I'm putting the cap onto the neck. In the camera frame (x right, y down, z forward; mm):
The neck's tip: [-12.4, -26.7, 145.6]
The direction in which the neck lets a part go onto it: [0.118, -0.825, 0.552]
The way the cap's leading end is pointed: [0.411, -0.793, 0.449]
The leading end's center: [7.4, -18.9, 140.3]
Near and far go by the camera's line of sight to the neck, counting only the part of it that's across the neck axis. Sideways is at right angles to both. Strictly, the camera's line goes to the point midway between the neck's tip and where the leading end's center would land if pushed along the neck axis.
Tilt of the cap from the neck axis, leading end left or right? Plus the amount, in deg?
17° right

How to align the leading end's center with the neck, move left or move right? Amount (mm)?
20.6 mm left

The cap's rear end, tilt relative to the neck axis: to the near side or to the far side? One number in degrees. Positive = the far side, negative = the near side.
6
